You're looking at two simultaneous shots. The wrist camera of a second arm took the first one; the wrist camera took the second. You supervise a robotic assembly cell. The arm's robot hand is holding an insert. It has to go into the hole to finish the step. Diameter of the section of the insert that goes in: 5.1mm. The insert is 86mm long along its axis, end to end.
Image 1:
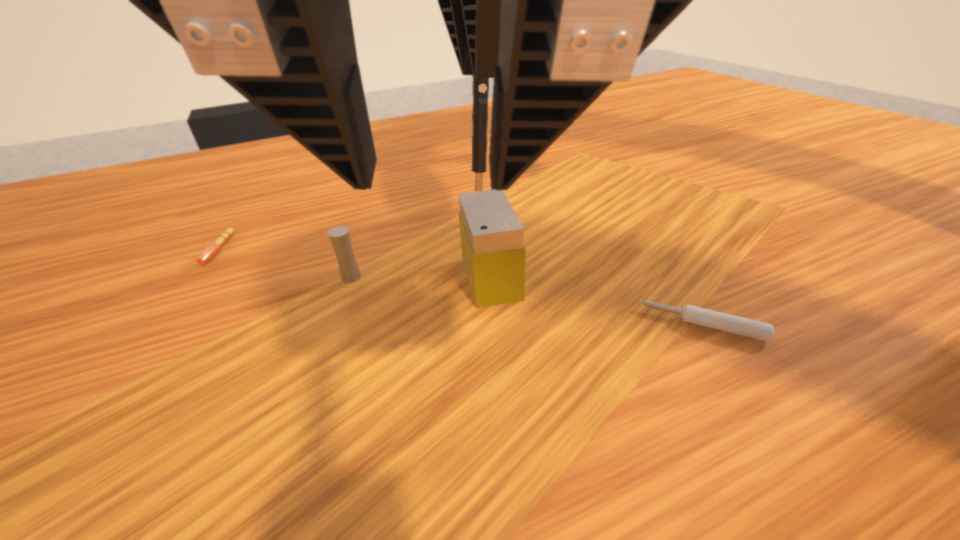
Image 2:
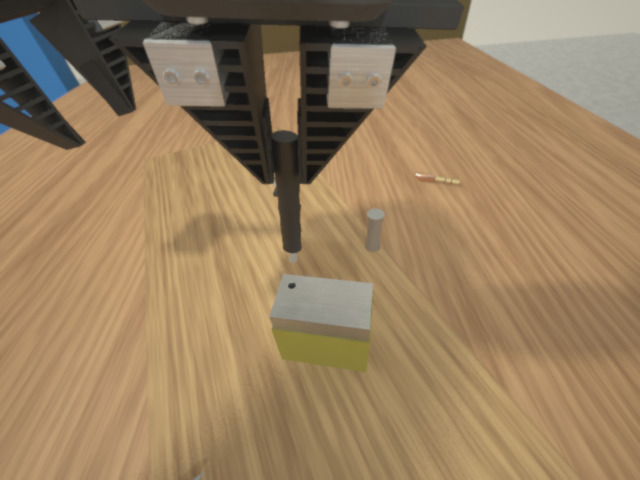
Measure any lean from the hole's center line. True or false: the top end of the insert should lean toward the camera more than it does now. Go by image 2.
False
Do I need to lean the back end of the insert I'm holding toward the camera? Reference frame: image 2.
No.
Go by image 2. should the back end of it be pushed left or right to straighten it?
left
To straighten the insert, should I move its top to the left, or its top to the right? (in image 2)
Top to the left
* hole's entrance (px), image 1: [483, 227]
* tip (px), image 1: [478, 190]
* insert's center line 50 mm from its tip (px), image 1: [480, 107]
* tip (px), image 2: [292, 259]
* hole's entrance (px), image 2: [291, 285]
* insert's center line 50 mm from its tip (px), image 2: [288, 201]
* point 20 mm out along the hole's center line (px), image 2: [287, 266]
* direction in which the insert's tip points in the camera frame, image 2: [-0.03, 0.63, 0.78]
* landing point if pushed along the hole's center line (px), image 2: [297, 284]
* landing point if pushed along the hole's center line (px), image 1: [480, 225]
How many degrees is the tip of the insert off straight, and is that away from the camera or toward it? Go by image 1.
7°, toward the camera
